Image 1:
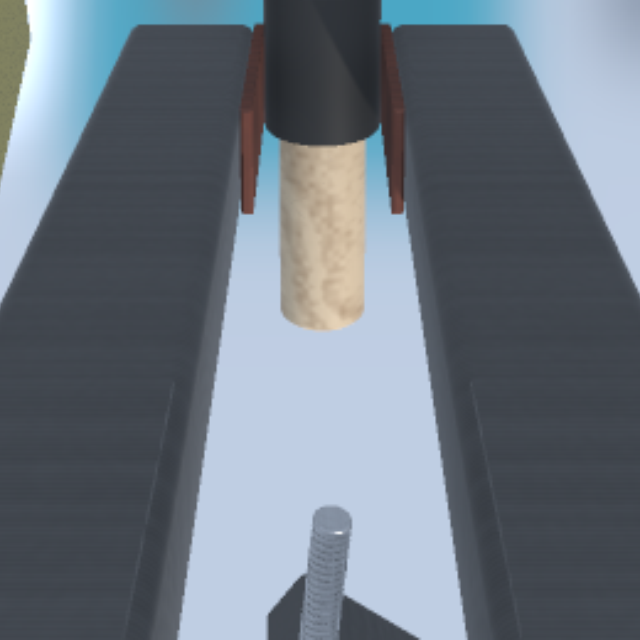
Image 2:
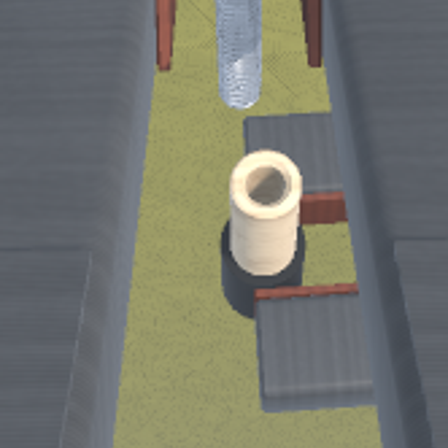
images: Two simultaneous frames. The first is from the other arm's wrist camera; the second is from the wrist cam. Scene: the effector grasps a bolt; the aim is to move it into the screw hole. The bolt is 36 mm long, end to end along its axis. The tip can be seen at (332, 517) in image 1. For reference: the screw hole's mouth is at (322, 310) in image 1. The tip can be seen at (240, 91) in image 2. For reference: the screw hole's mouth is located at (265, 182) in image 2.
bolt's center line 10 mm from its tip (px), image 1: (324, 585)
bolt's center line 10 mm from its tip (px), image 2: (239, 43)
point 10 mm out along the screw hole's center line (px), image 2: (266, 152)
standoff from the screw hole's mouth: 30.6 mm
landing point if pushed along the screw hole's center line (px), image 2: (239, 193)
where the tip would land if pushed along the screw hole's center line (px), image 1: (333, 294)
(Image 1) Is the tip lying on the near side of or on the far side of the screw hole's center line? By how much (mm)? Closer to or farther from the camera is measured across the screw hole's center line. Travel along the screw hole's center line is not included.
3.6 mm to the far side
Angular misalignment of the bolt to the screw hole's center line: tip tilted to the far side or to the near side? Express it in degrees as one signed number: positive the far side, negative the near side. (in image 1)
0
